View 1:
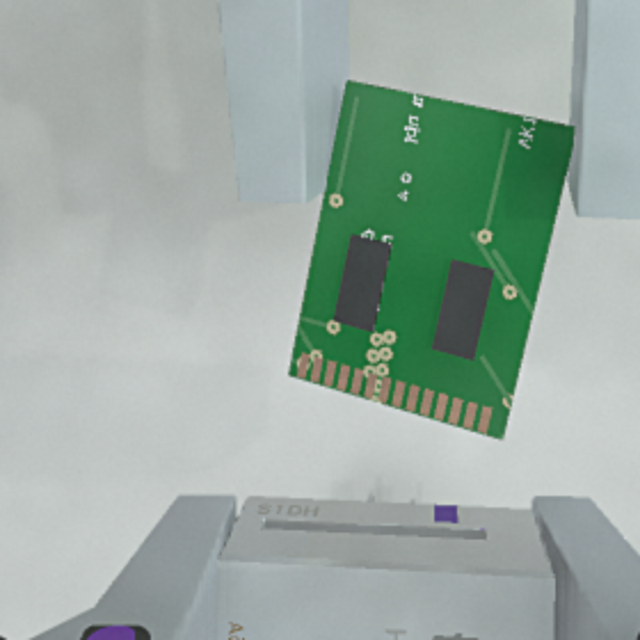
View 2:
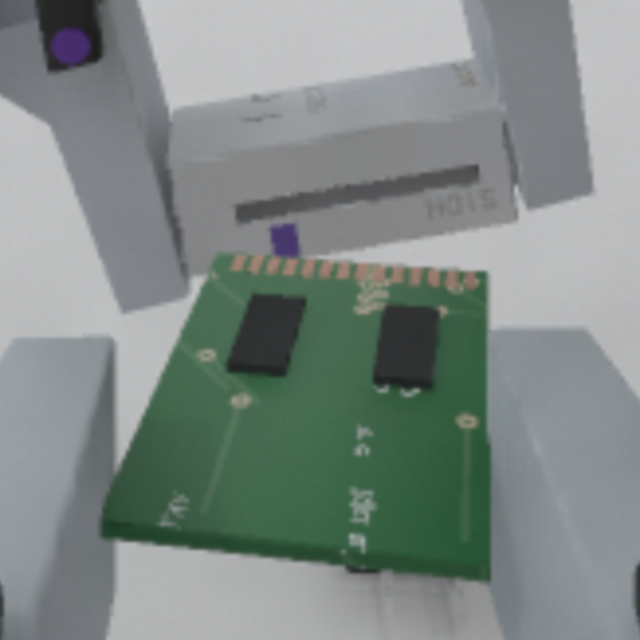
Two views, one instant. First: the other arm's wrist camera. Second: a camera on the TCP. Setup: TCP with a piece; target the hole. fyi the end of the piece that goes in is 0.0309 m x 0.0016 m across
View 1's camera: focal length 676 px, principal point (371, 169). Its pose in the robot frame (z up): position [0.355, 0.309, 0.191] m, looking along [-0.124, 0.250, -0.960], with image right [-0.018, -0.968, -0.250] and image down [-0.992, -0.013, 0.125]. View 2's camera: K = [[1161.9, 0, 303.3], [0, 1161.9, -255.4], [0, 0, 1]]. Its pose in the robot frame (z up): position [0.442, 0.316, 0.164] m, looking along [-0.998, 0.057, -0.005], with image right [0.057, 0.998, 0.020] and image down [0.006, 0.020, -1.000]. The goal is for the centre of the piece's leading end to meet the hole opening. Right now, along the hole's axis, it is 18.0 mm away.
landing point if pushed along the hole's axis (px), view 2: (337, 191)
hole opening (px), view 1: (373, 528)
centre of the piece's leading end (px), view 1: (392, 405)
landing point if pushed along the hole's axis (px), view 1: (392, 532)
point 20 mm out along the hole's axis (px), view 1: (373, 388)
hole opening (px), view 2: (359, 193)
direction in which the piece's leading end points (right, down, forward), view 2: [0.15, -0.07, 0.99]

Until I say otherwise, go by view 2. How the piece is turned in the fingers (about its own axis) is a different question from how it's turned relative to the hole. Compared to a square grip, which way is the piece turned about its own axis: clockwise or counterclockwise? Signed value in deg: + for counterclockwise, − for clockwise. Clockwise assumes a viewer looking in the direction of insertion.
0
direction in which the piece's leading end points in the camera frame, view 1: [-0.20, 0.97, 0.11]
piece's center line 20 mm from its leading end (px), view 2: (327, 373)
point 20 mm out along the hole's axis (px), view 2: (377, 279)

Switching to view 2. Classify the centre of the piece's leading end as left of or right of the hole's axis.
left

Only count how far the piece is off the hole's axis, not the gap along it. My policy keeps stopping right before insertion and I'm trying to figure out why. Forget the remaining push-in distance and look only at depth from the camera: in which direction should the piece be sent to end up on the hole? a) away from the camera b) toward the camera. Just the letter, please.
a
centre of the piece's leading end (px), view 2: (350, 267)
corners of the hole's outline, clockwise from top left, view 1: (264, 518), (485, 529), (487, 539), (260, 527)
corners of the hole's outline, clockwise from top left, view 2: (235, 205), (478, 164), (481, 182), (238, 223)

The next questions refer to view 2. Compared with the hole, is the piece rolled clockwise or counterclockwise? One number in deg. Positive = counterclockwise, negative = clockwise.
-8

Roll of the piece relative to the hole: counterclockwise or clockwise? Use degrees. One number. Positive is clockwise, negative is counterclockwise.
8
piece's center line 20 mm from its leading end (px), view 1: (422, 267)

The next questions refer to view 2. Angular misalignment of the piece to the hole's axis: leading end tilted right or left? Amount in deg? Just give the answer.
right, 11°

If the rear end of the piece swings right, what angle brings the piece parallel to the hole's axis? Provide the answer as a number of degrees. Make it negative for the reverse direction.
11

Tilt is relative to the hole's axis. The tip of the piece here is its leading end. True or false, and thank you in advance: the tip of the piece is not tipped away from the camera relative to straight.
False

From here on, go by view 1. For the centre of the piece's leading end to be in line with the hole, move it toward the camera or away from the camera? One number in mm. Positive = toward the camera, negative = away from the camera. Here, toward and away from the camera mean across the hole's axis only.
-1

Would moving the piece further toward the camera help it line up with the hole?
No
